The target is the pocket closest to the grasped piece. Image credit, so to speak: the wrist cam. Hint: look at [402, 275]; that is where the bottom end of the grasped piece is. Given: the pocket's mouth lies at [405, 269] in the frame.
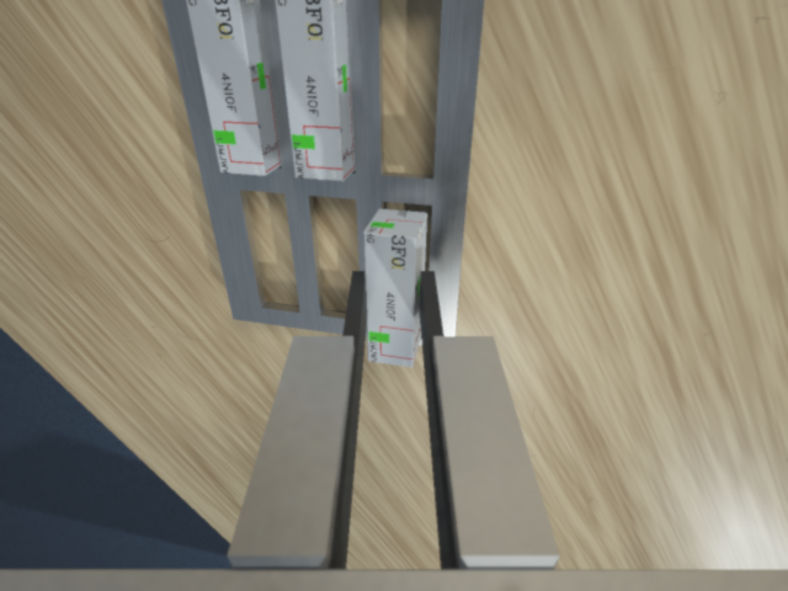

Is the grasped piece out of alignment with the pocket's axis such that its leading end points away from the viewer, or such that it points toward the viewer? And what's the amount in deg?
0°
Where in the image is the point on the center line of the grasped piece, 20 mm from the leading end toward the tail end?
[389, 305]
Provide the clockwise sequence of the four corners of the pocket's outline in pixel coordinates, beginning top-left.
[381, 201], [432, 205], [426, 329], [383, 323]
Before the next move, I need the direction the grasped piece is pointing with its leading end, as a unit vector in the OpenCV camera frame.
[0.22, -0.52, 0.83]
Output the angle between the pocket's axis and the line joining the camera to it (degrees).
31°
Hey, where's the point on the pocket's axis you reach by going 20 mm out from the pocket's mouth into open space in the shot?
[393, 298]
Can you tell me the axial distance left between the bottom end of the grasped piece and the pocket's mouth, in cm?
0.36 cm
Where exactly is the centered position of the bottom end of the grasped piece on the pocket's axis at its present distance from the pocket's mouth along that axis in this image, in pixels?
[403, 274]
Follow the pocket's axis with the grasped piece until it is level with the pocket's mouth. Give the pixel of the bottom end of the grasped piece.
[404, 270]
